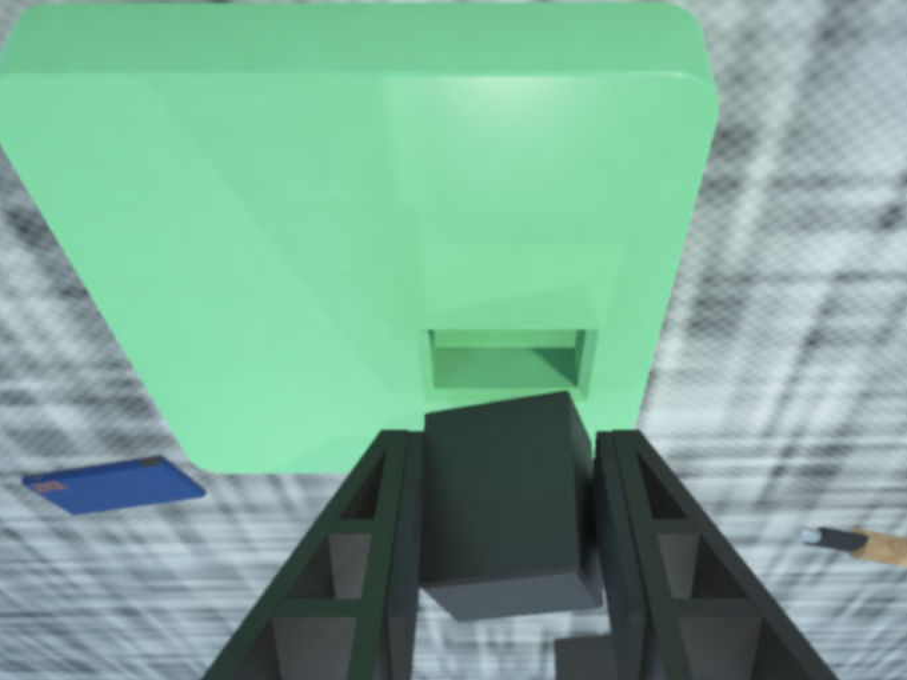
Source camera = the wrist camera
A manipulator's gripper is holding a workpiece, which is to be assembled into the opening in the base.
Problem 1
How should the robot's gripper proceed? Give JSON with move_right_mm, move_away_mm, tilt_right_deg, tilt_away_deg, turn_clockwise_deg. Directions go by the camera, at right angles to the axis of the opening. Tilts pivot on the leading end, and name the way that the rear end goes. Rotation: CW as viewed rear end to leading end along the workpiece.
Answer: {"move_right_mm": -0.4, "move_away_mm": -8.0, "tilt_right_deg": 0, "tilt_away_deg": 0, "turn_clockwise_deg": 17}
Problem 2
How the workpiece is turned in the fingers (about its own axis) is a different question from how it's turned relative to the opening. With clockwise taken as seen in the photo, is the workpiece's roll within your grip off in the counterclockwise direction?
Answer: Yes
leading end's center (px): [510, 424]
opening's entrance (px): [506, 367]
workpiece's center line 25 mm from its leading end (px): [512, 580]
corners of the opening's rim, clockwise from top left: [427, 335], [587, 335], [578, 396], [433, 396]
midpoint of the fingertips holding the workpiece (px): [509, 466]
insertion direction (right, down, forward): [0.00, -0.82, 0.58]
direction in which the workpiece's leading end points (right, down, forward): [0.00, -0.82, 0.58]
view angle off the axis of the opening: 57°
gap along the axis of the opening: 5.5 mm
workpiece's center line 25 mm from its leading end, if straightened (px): [513, 580]
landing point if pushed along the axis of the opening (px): [509, 395]
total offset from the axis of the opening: 8.0 mm
